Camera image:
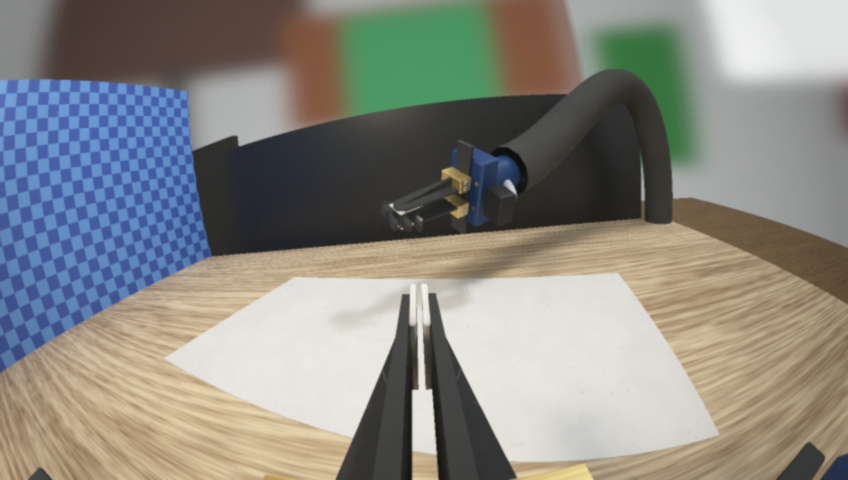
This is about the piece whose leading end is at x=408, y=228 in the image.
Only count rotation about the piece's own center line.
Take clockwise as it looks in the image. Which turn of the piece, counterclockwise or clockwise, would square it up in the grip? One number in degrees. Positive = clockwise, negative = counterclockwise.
-19

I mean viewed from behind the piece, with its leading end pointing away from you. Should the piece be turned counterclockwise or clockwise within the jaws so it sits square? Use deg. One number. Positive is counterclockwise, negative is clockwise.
-19
